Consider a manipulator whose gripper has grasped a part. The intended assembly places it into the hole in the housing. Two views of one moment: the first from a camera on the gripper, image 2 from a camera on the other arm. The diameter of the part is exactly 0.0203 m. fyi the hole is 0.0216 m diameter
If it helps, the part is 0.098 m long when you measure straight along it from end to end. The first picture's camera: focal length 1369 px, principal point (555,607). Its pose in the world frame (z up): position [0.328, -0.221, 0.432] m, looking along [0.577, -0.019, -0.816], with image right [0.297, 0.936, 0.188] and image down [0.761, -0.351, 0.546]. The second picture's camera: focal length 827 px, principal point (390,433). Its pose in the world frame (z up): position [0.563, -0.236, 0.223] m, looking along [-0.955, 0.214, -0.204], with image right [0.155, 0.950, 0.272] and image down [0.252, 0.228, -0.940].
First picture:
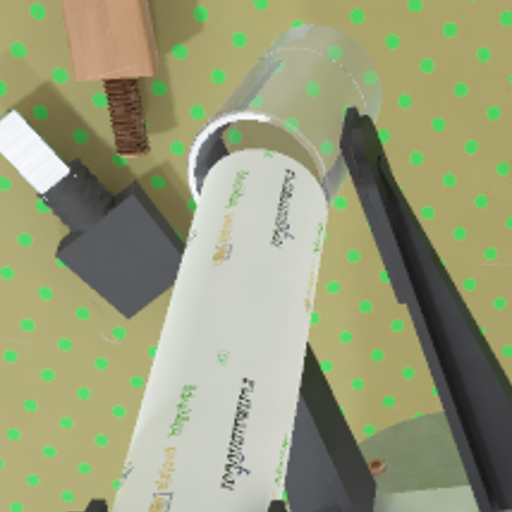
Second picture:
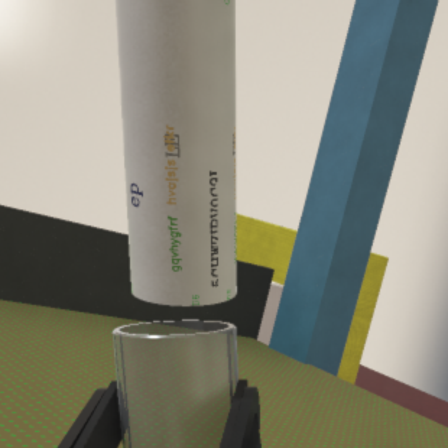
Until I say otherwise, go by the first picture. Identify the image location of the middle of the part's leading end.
(264,206)
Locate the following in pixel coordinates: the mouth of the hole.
(258,184)
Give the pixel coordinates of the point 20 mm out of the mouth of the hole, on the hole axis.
(225,232)
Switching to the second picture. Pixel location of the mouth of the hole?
(175,327)
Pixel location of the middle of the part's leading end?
(184,291)
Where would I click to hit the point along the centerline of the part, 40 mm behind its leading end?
(178,72)
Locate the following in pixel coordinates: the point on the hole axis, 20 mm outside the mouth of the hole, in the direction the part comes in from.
(167,225)
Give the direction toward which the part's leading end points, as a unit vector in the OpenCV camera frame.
[-0.07, 0.91, 0.42]
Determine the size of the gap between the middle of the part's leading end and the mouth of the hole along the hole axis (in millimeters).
7.3 mm
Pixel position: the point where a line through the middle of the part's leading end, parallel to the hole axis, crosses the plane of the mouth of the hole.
(187,328)
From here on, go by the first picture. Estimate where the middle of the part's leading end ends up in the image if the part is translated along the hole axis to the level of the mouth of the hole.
(275,188)
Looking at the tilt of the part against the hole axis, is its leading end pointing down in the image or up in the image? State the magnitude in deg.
Up, 9°
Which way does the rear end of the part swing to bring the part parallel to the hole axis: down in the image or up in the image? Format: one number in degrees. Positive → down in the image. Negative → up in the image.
-9
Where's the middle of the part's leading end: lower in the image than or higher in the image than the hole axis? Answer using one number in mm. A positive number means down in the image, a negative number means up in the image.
0.7
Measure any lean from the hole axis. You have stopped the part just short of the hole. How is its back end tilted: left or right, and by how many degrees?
Right, 6°
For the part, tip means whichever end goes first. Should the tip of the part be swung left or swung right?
It should be swung right.
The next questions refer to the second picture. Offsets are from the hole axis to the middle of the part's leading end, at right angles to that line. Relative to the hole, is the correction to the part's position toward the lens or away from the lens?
Away from the lens
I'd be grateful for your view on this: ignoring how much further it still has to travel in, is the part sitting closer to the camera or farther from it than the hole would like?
closer
